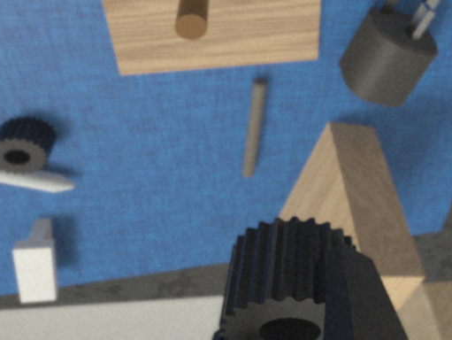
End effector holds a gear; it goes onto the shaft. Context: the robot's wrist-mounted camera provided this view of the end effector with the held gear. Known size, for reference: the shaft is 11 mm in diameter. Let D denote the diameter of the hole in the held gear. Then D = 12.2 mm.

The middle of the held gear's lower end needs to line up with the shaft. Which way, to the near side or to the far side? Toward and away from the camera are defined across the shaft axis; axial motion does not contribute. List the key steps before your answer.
Leading end at [295, 252], shaft at [191, 27]
Gap along the axis ≈ 80.0 mm
Pushed straight on, it lands at [268, 37]
Its miss has a component of 11.7 px to the far side
Scale that way ≈ 2.26 px/mm
Offset = 11.7 / 2.26 = 5.2 mm
Final answer: Near side
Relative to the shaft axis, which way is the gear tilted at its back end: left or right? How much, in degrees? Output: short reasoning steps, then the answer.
Leading end at [295, 252]
10 mm back along its center line: [291, 301]
If it were straight, that would be at [300, 300]
The difference has a component of 8.9 px left
At about 4.93 px/mm, that's 8.9 / 4.93 = 1.8 mm
Its back end leans asin(1.8 / 10) = 10° that way, so its leading end points right
Final answer: 10 degrees left
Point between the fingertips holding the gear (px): [290, 292]
